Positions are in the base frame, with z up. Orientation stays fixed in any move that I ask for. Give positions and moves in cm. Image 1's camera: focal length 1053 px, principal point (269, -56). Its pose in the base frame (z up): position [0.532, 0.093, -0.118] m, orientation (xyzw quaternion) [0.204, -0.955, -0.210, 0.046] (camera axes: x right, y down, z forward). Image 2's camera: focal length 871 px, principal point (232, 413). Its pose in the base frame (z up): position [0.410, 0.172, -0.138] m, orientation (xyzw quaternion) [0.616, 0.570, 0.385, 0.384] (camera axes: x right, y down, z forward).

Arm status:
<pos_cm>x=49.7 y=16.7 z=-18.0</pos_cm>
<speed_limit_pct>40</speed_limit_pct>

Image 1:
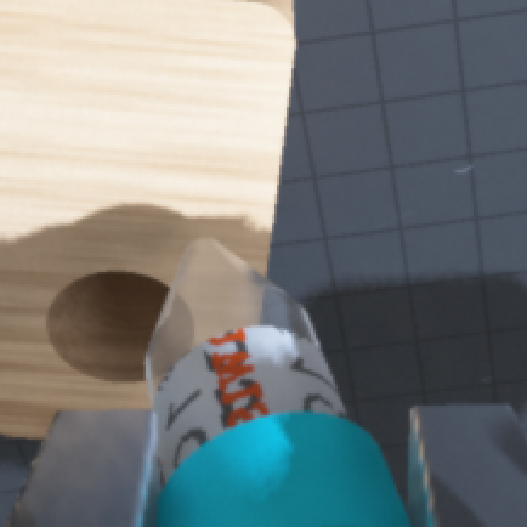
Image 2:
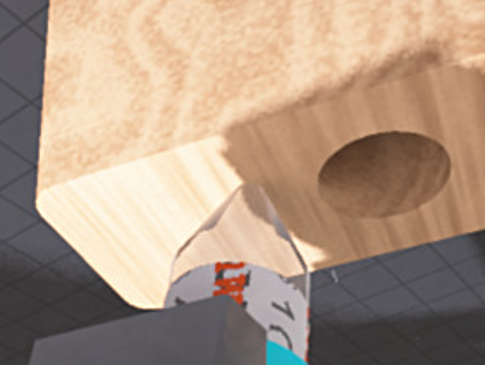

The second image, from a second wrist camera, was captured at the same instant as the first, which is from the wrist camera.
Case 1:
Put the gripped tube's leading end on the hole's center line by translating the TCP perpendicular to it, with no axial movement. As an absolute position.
x=50.0 y=18.6 z=-18.0

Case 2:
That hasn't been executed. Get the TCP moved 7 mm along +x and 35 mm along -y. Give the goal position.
x=50.4 y=13.2 z=-18.0

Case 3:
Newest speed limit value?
40%
